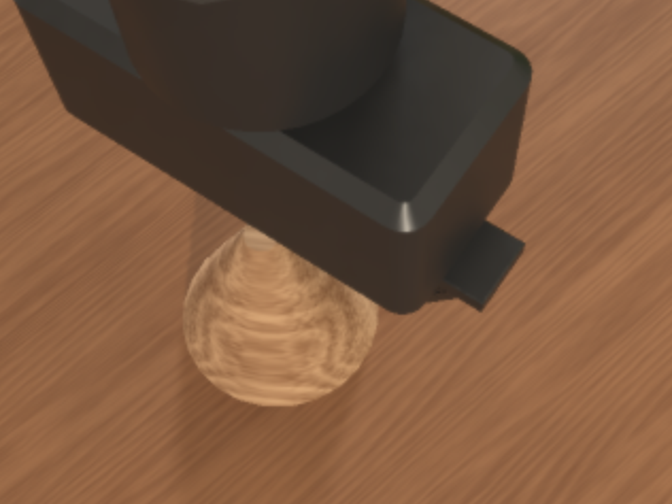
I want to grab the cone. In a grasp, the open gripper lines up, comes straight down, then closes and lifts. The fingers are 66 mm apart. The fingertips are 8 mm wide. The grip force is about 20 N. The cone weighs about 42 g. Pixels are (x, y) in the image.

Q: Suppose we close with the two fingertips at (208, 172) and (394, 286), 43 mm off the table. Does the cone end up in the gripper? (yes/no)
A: no
